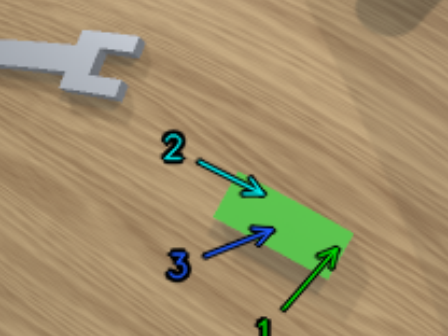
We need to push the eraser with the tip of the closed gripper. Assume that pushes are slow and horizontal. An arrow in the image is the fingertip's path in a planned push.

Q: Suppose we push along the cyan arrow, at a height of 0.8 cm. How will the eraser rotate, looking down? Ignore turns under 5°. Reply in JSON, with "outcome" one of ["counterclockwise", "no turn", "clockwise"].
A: {"outcome": "clockwise"}

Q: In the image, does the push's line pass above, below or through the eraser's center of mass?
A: Above it

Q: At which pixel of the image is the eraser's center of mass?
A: (283, 225)

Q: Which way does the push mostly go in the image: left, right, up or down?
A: right
